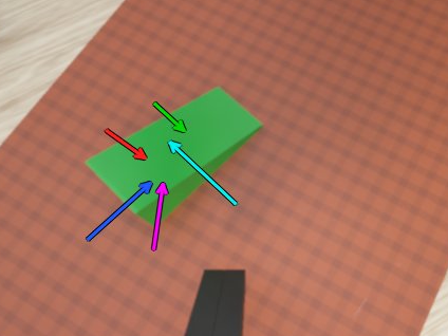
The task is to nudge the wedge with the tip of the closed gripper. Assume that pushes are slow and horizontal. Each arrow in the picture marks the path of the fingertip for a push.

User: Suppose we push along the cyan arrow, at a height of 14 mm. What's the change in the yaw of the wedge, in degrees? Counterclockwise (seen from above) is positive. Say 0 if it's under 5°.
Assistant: 19
